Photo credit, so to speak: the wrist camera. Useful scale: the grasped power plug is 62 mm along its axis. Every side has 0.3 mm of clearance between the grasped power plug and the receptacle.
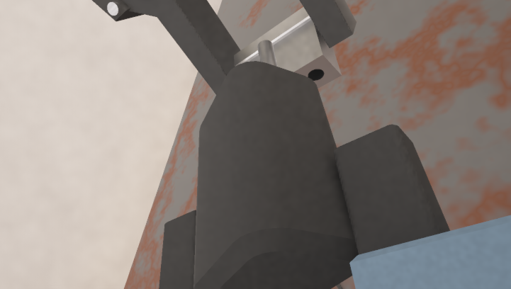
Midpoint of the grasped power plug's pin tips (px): (250, 70)
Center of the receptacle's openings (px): (290, 89)
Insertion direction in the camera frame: [-0.04, -0.78, 0.62]
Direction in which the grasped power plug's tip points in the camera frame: [-0.05, -0.71, 0.70]
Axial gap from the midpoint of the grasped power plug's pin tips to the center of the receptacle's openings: 1.3 mm
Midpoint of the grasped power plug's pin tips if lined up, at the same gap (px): (290, 92)
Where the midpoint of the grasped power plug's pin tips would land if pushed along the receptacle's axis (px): (250, 67)
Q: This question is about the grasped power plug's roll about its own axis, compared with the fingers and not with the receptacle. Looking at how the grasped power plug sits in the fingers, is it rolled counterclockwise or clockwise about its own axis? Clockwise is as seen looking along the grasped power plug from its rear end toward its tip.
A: Counterclockwise
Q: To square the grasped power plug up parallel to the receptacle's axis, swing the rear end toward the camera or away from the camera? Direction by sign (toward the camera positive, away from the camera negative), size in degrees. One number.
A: -6
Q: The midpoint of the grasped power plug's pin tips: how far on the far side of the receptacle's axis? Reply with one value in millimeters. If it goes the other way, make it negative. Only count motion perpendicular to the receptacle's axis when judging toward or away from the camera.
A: -12.1
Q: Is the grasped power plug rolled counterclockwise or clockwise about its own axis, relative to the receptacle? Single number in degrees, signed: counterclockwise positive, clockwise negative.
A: 25
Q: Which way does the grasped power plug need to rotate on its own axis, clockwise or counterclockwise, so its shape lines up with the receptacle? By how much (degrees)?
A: Clockwise, 25°
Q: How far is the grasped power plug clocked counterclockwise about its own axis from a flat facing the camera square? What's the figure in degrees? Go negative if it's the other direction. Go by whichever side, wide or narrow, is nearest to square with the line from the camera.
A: -31
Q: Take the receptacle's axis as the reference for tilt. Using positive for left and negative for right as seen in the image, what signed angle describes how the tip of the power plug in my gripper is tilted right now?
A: 2°
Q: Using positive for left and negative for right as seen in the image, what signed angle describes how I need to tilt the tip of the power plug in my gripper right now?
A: -2°
